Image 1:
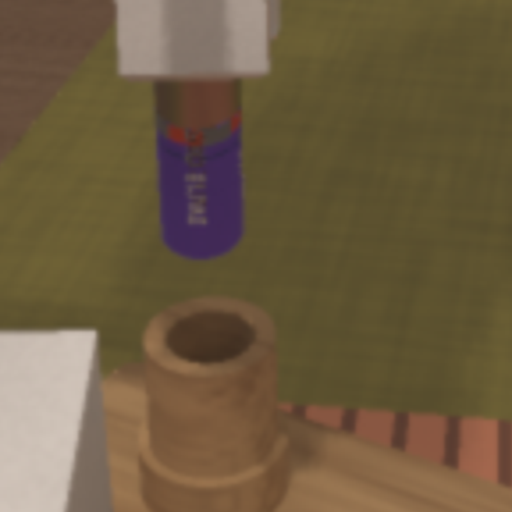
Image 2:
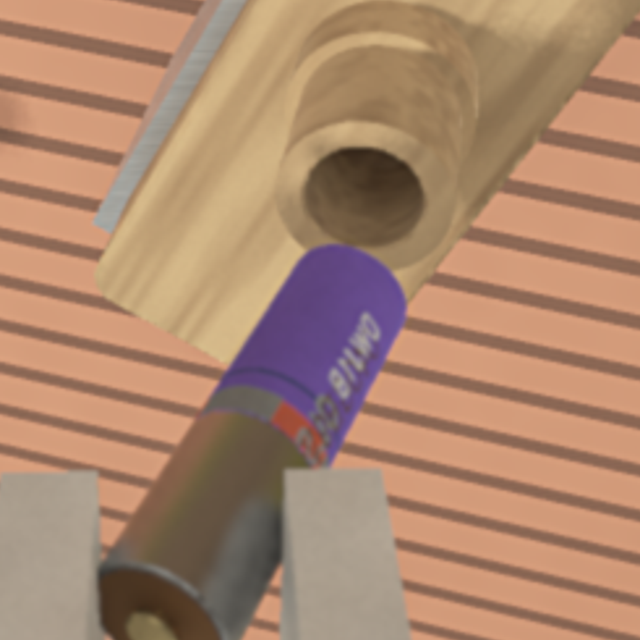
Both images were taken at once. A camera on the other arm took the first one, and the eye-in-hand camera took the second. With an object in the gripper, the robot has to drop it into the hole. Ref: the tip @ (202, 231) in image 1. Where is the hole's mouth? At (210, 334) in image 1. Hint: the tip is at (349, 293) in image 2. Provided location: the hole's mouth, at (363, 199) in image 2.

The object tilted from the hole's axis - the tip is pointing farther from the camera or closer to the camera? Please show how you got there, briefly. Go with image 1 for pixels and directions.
Tip at (202, 231)
30 mm back along its center line: (197, 97)
If it were straight, that would be at (196, 75)
The difference has a component of 18.5 px closer to the camera
At about 2.67 px/mm, that's 18.5 / 2.67 = 6.9 mm
Its rear end leans asin(6.9 / 30) = 13° that way, so its tip points farther from the camera
So: farther
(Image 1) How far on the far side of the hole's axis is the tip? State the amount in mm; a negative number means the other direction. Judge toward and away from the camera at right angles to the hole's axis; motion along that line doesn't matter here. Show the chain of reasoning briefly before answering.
Image 1: tip at (202, 231), hole at (210, 334)
Image 2: tip at (349, 293), hole at (363, 199)
Let g be the gap along the axis, d the offset away from image 1's camera, and s the offset to the right in image 1
s ≈ -0.7 mm
In image 1 it looks 17.4 mm out along the axis: 0.82 g + 0.58 d = 17.4
In image 2 it looks 0.4 mm across the axis (right is positive): 0.98 d + 0.21 s = 0.4
Solving: g = 20.8 mm, d = 0.6 mm
So: 0.6
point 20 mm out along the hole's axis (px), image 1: (206, 237)
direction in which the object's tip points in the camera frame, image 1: [-0.02, 0.85, 0.53]
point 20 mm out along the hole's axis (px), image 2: (345, 293)
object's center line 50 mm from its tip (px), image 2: (156, 626)
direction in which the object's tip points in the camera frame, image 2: [0.42, -0.45, 0.79]
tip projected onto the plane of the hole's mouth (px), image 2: (367, 195)
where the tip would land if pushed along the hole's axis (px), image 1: (206, 333)
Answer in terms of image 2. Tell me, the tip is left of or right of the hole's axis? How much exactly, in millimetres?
right, 0.4 mm
